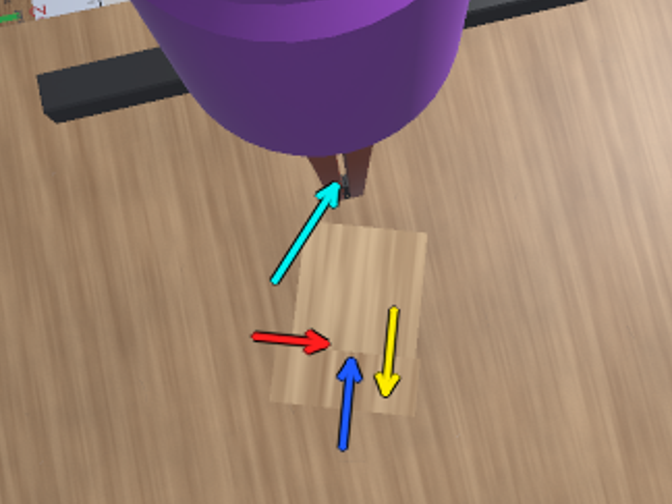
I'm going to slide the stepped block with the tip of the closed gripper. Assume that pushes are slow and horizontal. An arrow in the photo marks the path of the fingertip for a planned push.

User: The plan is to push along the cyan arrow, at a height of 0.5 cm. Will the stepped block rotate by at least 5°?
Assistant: Yes.
